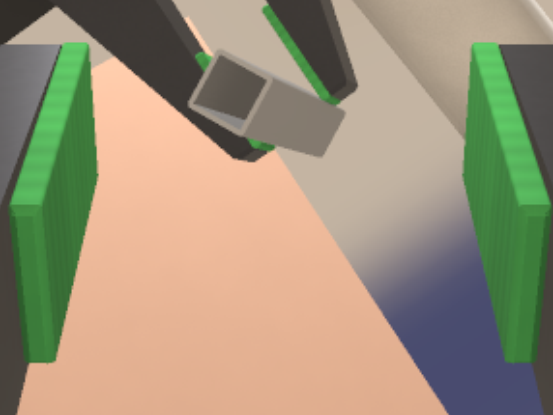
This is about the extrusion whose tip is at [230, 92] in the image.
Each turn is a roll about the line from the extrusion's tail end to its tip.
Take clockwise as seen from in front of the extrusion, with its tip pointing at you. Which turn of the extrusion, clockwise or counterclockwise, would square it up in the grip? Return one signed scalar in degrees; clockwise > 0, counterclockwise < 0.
+26.9

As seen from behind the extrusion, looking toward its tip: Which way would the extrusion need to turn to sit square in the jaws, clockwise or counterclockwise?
counterclockwise

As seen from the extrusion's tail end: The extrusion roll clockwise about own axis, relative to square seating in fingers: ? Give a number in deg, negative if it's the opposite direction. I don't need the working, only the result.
+26.9

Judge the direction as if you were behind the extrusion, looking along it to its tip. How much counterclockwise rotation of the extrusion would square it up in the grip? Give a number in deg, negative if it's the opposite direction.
+26.9
